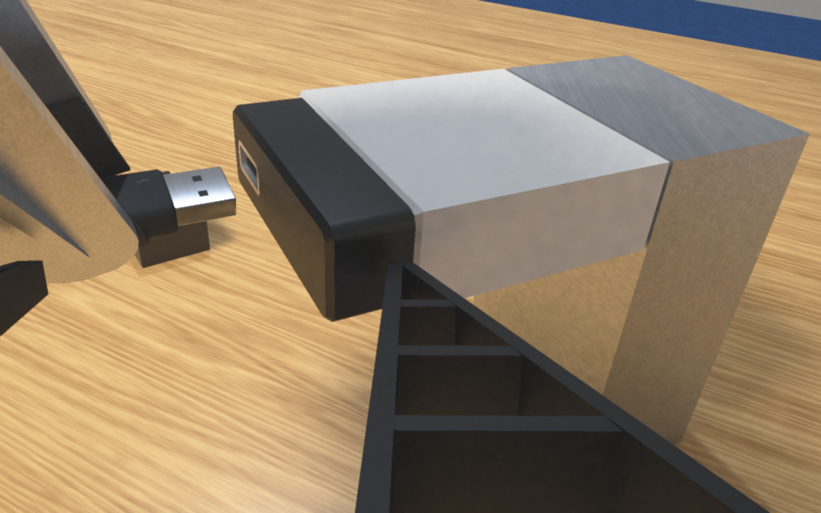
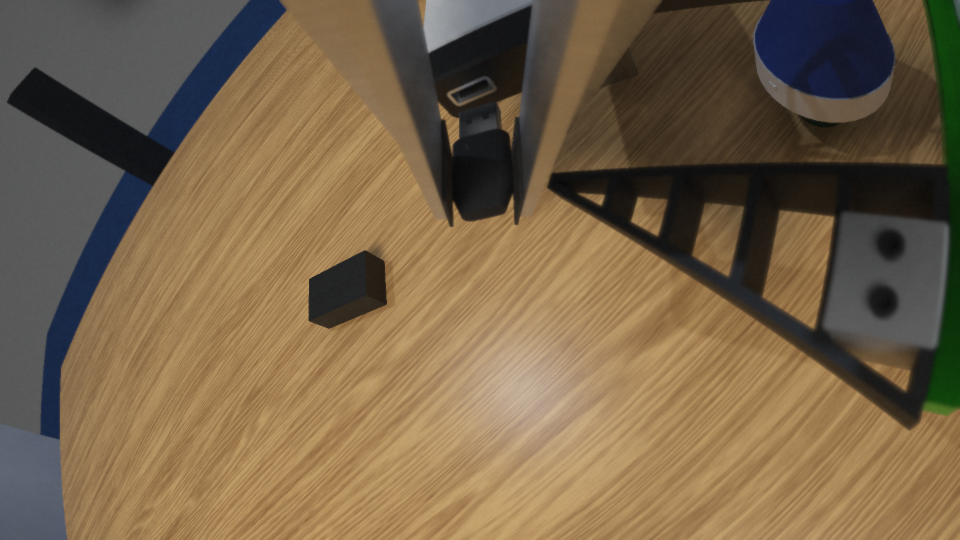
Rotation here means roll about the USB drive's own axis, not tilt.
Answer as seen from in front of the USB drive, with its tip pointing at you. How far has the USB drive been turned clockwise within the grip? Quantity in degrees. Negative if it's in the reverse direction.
20
